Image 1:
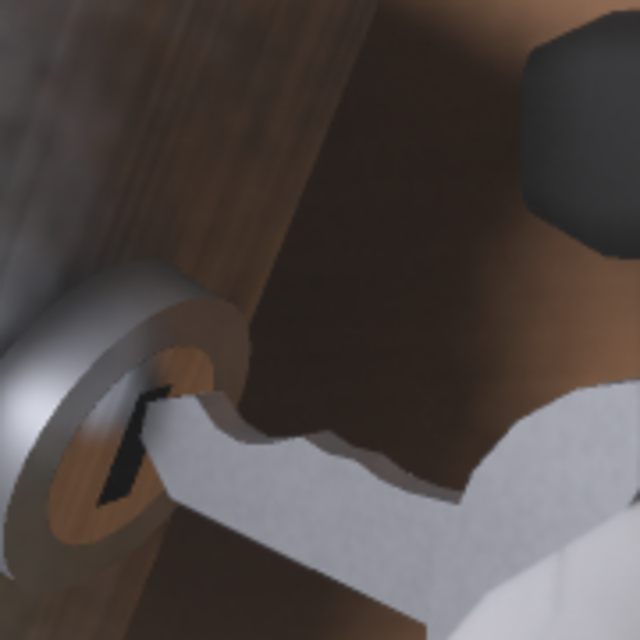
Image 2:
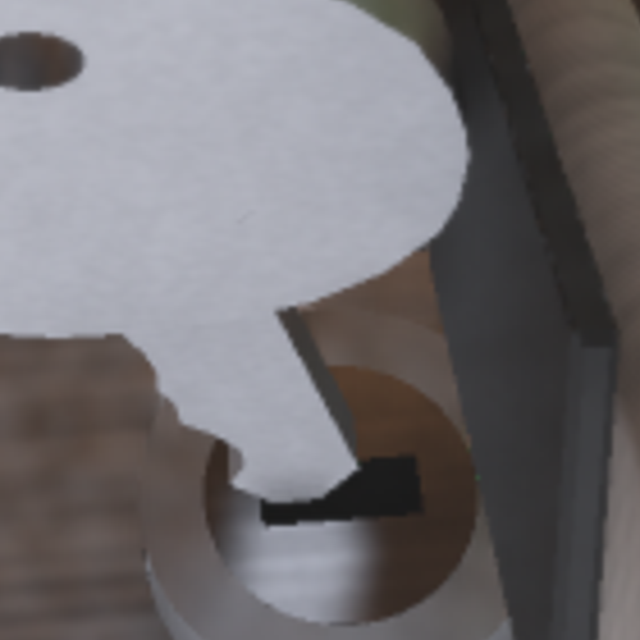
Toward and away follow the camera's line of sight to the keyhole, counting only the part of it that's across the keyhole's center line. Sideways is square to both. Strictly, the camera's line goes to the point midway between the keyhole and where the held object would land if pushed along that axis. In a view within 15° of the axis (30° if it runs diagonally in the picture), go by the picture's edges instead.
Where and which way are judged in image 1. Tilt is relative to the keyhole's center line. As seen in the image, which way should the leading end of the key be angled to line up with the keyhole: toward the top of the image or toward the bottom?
top

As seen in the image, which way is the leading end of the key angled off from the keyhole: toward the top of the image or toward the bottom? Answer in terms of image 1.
bottom

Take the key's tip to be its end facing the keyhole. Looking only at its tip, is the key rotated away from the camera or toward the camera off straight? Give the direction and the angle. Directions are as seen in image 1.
Away from the camera, 9°

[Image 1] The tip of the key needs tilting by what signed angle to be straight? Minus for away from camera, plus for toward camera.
+9°

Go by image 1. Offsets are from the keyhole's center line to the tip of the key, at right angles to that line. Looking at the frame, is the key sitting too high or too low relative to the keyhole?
Too high
